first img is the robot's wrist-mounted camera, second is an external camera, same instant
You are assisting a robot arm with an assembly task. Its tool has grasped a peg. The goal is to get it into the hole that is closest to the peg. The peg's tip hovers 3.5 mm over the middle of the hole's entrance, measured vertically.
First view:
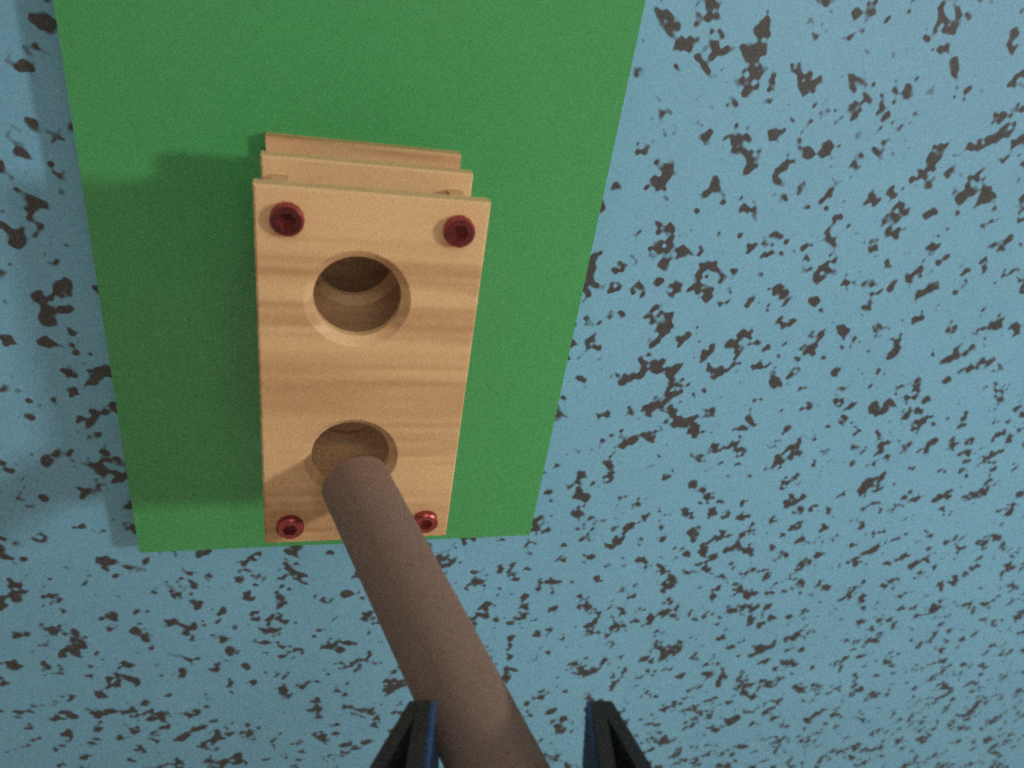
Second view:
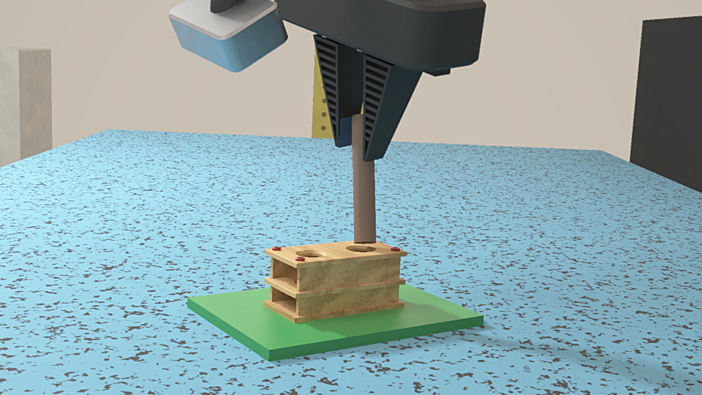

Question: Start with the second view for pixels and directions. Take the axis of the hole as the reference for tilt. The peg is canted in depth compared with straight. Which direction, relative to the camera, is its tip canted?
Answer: Toward the camera
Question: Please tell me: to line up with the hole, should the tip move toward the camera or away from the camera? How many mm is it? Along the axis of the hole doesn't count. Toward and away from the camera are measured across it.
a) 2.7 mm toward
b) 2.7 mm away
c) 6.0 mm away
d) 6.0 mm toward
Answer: a
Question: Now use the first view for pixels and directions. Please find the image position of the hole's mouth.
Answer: [351, 457]
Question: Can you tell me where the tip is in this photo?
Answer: [354, 481]
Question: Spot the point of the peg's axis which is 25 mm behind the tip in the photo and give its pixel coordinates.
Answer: [399, 572]
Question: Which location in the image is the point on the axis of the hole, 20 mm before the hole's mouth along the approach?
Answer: [354, 521]
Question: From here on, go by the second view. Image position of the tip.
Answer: [365, 242]
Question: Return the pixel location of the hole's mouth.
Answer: [360, 248]
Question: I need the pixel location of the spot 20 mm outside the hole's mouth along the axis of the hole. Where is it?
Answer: [362, 218]
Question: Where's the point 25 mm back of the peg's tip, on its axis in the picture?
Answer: [364, 204]
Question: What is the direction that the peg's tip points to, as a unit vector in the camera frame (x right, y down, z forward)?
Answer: [0.02, 0.99, -0.17]
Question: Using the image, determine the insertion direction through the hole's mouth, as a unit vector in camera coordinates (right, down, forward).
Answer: [-0.04, 0.99, 0.17]
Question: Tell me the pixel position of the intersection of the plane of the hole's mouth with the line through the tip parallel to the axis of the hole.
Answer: [364, 248]
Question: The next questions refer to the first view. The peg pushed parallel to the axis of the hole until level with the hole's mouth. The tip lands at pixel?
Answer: [354, 471]
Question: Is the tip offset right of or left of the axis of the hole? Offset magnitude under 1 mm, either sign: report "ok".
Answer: ok
